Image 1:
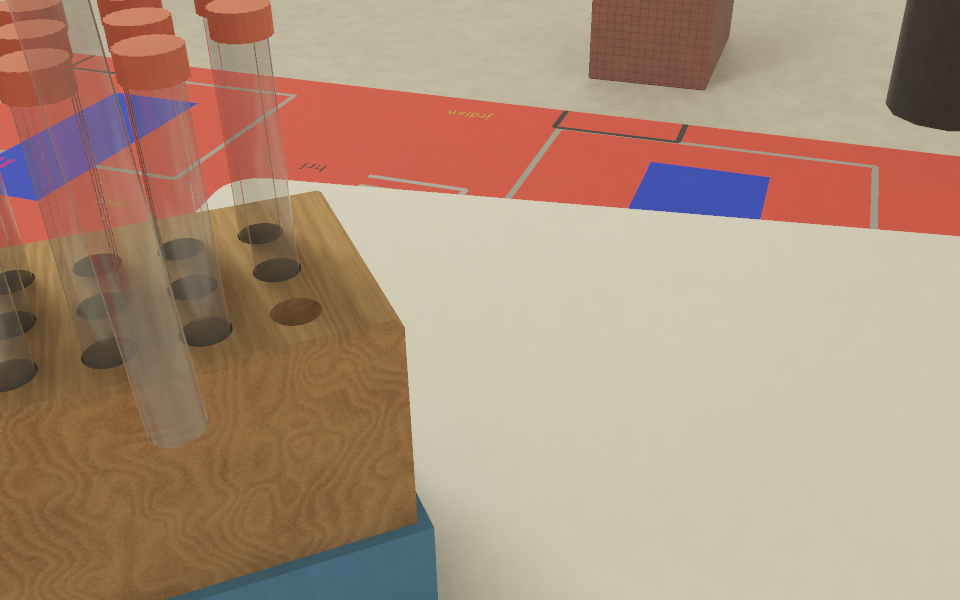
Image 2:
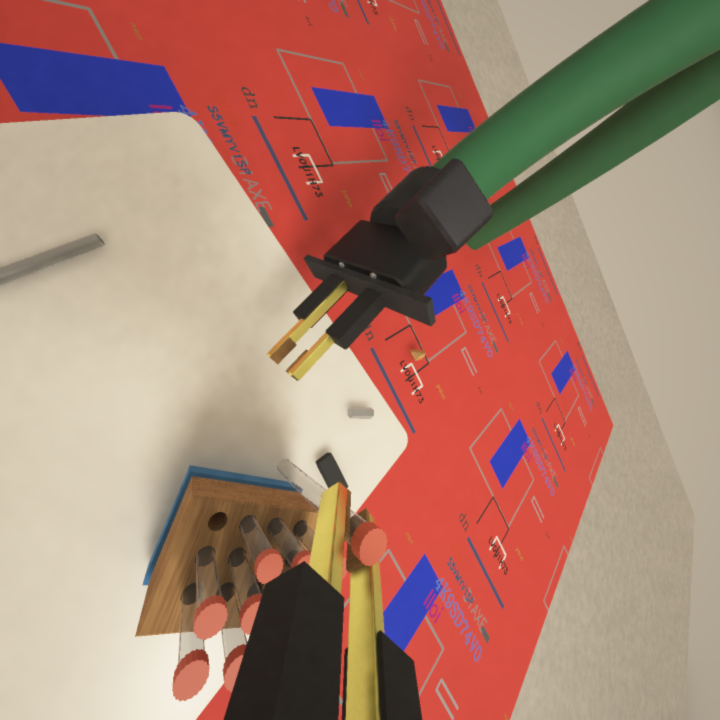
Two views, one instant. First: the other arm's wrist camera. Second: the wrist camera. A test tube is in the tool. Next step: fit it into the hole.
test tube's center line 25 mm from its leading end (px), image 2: x=297, y=478
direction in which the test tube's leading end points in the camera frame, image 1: [0.09, 0.87, 0.48]
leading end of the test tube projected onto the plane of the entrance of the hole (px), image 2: x=280, y=463
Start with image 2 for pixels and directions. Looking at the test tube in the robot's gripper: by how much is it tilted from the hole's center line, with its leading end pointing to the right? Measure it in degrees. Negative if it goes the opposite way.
-1
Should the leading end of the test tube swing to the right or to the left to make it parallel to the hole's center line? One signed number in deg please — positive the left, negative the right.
-1
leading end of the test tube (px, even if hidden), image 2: x=283, y=465
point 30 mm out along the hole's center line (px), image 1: x=275, y=162
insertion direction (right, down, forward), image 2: [-0.53, 0.16, 0.83]
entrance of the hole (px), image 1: x=296, y=311
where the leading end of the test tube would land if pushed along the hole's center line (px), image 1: x=186, y=464
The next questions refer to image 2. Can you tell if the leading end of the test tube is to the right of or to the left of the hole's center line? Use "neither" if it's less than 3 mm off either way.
right
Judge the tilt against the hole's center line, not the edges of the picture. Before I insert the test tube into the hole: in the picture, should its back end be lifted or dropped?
Lifted
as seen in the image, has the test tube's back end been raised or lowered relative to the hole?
it's been lowered.
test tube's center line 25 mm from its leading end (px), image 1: x=133, y=279
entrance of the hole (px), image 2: x=217, y=521
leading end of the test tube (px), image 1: x=179, y=431
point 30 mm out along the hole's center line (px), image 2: x=223, y=544
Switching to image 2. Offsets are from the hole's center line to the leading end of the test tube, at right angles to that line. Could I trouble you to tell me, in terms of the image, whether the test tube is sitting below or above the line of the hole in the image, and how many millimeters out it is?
Above, 26.8 mm
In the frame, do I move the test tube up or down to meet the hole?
down
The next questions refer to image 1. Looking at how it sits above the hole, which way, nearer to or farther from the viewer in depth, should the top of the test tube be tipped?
Toward the viewer
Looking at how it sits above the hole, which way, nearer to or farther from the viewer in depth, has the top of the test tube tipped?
Away from the viewer
